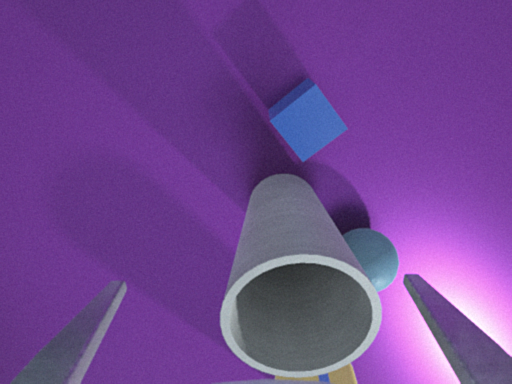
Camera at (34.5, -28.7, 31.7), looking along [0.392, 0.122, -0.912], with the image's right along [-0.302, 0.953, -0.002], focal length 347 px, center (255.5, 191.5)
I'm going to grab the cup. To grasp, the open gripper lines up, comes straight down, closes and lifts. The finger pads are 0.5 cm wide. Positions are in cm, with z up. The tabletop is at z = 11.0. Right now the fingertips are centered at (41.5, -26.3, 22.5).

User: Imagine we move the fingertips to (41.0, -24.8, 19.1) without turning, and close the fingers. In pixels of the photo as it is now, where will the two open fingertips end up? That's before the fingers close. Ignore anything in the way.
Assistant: (190, 232) and (408, 226)

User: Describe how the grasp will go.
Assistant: A finger catches its edge, and pushes it aside.

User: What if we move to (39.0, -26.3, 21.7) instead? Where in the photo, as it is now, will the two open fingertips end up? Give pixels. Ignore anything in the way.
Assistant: (146, 209) and (429, 202)

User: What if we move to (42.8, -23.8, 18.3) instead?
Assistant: (205, 258) and (402, 253)

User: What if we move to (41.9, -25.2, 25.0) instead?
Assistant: (132, 363) and (468, 356)

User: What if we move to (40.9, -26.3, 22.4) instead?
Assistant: (129, 268) and (411, 261)

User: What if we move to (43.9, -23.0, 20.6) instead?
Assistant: (210, 317) and (429, 312)

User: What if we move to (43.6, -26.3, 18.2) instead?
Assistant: (151, 257) and (346, 252)

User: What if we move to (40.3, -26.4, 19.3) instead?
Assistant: (154, 208) and (382, 202)

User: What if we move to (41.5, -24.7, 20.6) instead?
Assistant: (183, 261) and (419, 255)
